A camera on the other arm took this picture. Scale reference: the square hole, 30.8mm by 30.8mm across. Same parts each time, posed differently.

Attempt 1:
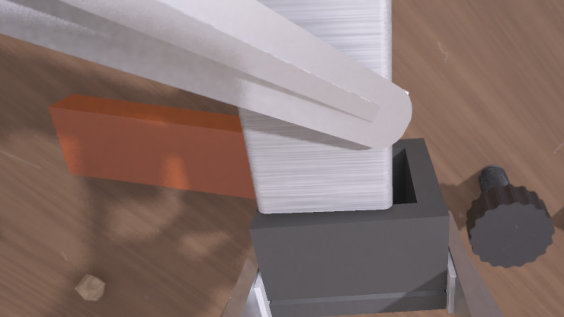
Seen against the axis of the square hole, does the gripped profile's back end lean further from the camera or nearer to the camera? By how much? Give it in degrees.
0 degrees
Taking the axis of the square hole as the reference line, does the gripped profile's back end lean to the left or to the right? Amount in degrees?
2 degrees right
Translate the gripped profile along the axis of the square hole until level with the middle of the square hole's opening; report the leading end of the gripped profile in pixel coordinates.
(329, 184)

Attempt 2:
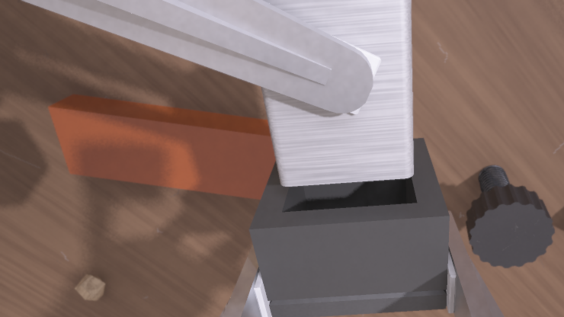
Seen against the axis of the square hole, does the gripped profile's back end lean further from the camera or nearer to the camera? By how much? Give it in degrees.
0 degrees
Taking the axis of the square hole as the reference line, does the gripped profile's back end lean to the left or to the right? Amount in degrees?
0 degrees
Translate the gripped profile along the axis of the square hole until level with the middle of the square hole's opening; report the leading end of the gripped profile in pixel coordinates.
(350, 176)

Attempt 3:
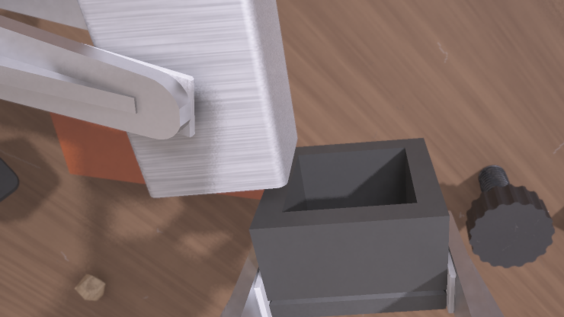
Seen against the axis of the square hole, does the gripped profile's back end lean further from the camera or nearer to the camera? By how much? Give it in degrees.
0 degrees
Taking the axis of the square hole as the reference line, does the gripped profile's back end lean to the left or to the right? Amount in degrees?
1 degree right
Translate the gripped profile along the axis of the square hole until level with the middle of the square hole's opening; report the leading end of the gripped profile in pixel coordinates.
(238, 189)

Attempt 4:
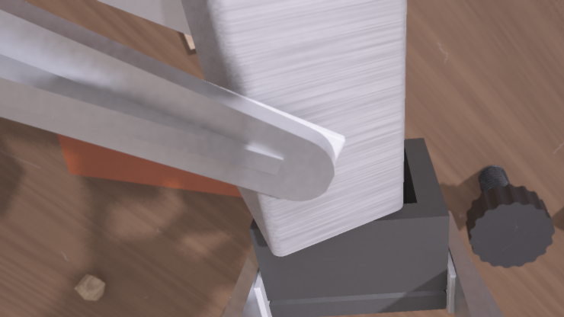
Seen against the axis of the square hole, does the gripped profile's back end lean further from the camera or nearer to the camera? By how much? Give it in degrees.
9 degrees nearer
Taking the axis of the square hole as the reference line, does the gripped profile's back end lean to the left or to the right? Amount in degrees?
1 degree right
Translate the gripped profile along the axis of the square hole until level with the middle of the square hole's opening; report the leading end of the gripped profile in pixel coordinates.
(317, 203)
